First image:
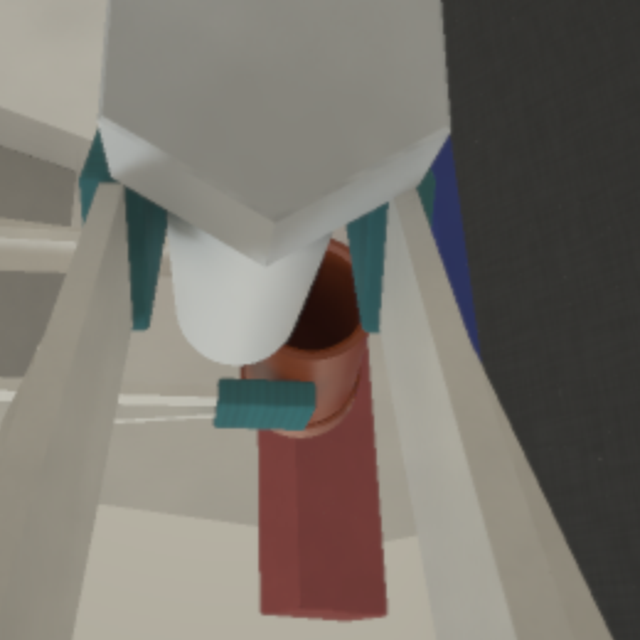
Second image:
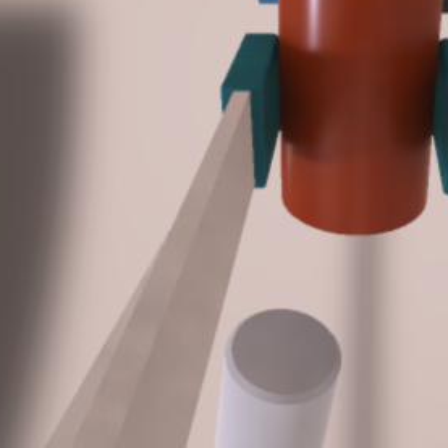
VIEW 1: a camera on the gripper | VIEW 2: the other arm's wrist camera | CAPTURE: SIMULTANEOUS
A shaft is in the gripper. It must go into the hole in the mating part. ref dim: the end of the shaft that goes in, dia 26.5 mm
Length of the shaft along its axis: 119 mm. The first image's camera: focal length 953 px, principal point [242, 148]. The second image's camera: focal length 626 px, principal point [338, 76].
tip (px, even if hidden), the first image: [236, 305]
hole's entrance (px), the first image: [310, 295]
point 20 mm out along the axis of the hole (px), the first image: [314, 263]
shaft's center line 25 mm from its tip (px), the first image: [240, 275]
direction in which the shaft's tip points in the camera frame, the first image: [-0.04, 0.39, 0.92]
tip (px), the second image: [284, 348]
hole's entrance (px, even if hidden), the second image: [354, 192]
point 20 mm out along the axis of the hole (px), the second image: [352, 263]
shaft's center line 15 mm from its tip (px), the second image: [277, 394]
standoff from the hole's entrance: 30.2 mm
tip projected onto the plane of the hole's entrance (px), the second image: [282, 235]
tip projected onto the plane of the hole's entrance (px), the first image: [238, 350]

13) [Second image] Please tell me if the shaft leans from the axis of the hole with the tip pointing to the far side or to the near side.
near side

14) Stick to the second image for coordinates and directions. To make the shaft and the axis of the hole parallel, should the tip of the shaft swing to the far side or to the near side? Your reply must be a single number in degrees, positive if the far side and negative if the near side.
3

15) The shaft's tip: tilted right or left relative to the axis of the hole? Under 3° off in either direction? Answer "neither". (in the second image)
right

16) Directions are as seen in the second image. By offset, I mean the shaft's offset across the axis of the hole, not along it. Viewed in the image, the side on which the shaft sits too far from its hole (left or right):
Left

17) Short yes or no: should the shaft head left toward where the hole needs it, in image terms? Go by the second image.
No

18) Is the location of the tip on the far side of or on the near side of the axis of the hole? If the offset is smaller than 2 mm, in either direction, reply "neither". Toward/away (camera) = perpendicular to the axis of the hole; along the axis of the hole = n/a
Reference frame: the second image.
near side

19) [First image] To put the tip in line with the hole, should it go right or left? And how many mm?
right, 17.0 mm

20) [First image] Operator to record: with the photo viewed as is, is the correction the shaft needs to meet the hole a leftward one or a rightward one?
Rightward

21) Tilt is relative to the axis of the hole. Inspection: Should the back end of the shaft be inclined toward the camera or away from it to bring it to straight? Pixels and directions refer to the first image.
The back end should be inclined 8° away from the camera.

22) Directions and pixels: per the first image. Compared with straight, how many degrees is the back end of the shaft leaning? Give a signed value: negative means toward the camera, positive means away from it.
-8°
